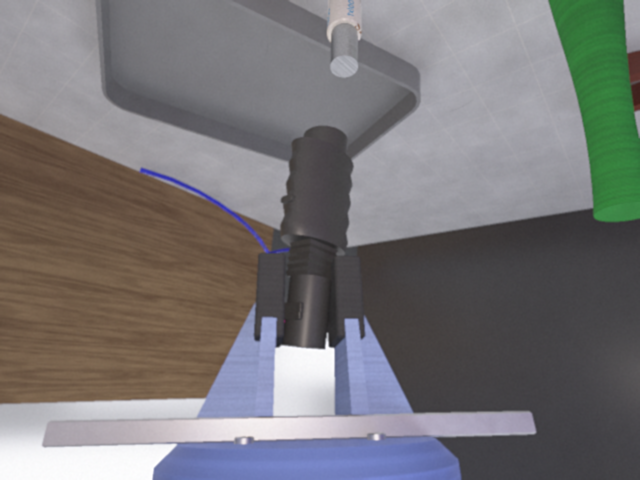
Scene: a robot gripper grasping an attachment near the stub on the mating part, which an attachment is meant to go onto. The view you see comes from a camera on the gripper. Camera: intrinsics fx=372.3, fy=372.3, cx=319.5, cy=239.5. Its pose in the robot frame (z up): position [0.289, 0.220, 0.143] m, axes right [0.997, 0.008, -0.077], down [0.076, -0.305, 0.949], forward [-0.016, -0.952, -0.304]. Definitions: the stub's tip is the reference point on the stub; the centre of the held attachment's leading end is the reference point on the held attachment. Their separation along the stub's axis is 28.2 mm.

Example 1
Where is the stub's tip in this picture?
(344, 66)

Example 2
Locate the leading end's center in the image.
(325, 138)

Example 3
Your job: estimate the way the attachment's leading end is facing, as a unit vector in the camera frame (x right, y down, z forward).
[0.10, -0.95, 0.31]

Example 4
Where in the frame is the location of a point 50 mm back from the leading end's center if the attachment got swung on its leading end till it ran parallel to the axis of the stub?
(322, 266)

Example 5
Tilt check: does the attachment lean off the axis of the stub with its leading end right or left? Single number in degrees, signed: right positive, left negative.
4

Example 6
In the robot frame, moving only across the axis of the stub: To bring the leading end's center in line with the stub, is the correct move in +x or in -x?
+x

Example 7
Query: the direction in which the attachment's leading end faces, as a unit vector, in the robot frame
[0.02, -0.01, -1.00]

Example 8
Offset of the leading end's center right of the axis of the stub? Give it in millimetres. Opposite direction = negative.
-6.7

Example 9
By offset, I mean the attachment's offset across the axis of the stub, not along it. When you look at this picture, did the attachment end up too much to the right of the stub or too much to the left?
left

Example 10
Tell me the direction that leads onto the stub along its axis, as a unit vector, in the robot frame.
[-0.05, -0.05, -1.00]

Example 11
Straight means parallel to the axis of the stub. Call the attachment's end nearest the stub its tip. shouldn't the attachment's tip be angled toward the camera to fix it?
no

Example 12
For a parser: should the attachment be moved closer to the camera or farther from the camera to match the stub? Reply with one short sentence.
It should be moved closer to the camera.

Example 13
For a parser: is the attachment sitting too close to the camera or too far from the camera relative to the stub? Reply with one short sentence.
It is too far from the camera.
